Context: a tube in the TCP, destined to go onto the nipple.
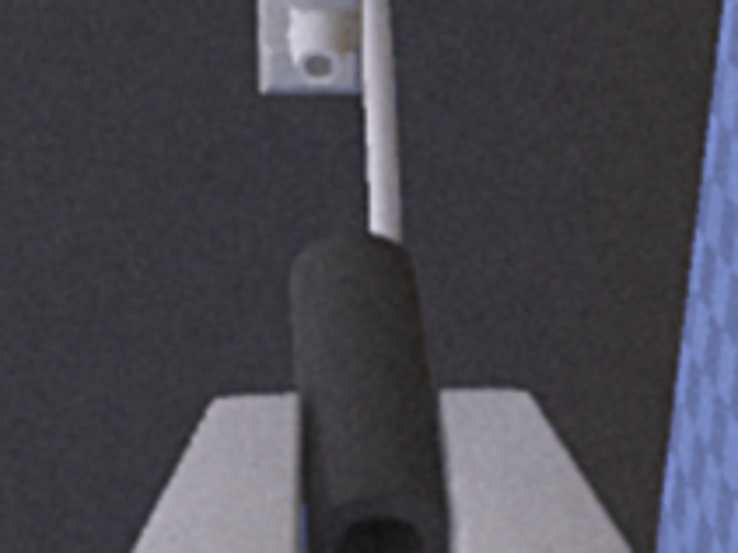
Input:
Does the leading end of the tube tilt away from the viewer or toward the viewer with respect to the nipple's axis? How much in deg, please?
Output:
Away, 6°
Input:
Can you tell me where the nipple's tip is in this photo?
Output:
(318, 66)
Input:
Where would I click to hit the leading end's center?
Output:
(352, 276)
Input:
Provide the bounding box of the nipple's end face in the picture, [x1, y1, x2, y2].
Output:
[295, 48, 342, 84]
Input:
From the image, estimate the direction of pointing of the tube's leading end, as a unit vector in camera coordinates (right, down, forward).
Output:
[-0.04, -0.59, 0.80]
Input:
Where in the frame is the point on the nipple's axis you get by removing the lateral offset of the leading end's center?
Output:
(321, 276)
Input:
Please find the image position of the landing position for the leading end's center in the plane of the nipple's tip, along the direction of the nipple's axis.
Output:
(346, 67)
